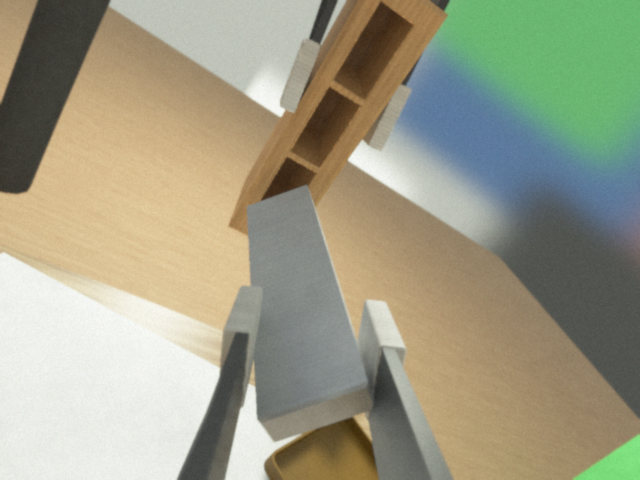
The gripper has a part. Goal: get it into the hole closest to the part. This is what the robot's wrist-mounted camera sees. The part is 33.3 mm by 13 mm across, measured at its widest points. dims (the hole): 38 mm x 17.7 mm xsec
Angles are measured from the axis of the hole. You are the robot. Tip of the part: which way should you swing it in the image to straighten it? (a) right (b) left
a
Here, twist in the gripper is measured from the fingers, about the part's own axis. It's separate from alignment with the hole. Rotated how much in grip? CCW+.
+25.4°
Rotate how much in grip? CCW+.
-25.4°
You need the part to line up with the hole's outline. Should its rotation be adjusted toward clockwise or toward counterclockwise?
It should be adjusted toward counterclockwise.
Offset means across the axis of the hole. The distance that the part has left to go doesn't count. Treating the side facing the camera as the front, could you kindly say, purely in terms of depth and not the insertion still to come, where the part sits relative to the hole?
Behind it
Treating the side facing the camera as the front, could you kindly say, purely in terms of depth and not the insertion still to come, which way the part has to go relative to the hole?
Toward the front
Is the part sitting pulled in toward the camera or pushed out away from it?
Pushed out away from the camera, 2.5 mm.
